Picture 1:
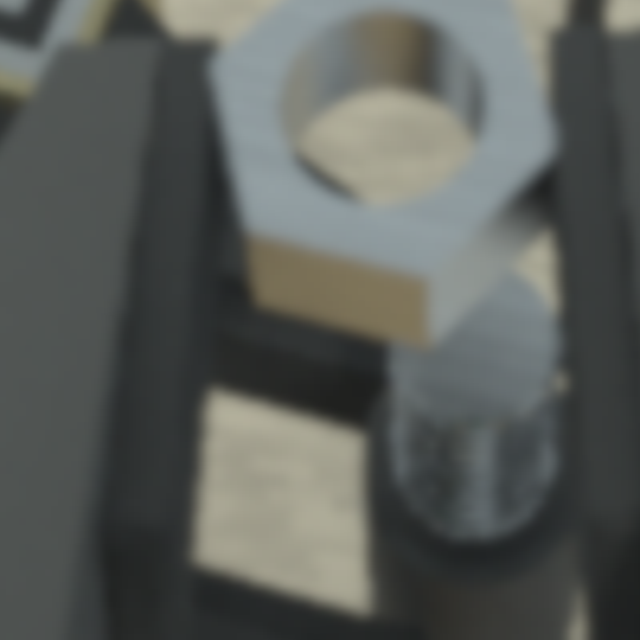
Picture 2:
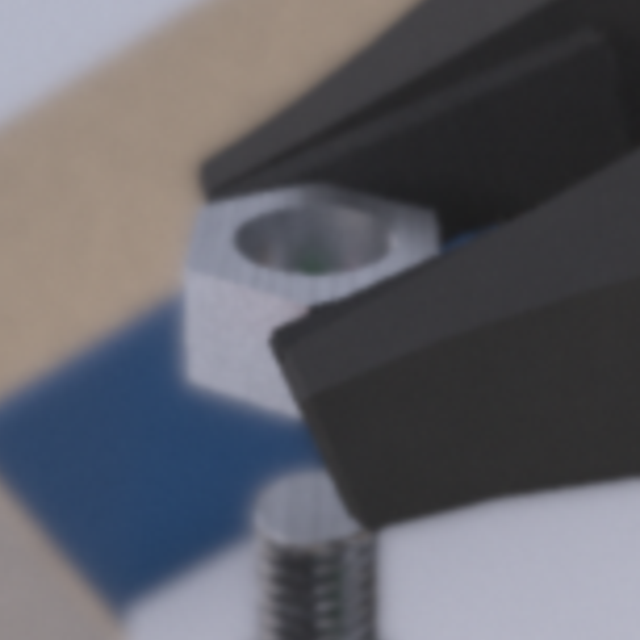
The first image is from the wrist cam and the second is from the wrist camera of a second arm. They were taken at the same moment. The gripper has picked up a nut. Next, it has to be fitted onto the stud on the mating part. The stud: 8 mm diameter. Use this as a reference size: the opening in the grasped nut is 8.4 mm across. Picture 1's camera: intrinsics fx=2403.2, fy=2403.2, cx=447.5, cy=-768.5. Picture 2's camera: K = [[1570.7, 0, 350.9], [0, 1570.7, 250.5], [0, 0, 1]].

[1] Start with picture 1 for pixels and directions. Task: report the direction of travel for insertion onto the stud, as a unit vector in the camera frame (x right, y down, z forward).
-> [0.00, 0.75, 0.66]
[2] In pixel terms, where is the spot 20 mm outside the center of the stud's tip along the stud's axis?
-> (478, 115)
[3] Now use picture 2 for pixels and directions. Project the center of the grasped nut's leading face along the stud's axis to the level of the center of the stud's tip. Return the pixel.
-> (315, 545)
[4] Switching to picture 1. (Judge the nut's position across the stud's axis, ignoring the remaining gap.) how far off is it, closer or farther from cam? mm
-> farther, 1 mm
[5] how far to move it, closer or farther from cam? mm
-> closer, 1 mm
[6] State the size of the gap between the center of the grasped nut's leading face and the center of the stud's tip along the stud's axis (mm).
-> 13 mm
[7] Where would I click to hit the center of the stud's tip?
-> (475, 339)
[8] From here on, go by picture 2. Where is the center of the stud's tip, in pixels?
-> (316, 504)
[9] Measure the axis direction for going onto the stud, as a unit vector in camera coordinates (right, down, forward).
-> [0.00, 0.90, 0.44]
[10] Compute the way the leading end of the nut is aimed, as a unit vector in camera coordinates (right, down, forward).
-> [-0.02, 0.90, 0.44]
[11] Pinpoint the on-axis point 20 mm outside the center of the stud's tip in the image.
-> (312, 197)
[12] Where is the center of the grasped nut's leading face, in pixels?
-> (312, 353)
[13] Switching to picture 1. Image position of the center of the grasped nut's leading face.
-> (386, 183)
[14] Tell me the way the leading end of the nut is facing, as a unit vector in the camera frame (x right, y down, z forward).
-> [0.01, 0.74, 0.67]
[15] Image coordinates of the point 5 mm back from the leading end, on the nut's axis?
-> (383, 125)
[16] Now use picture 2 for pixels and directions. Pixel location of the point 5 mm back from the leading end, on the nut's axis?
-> (313, 270)
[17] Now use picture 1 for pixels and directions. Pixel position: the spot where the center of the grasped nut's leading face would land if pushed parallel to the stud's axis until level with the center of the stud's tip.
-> (391, 318)
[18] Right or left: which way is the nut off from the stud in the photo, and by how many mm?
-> Left, 4 mm
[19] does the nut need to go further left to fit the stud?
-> no
